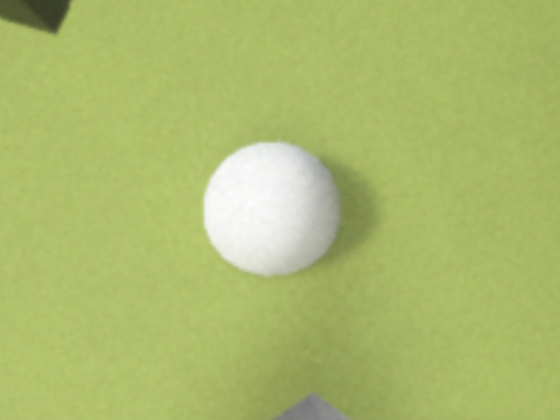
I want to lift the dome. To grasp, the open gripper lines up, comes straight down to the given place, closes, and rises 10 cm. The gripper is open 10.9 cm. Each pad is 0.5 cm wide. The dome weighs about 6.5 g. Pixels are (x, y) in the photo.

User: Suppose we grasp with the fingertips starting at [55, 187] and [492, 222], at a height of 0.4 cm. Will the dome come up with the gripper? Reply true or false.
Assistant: true
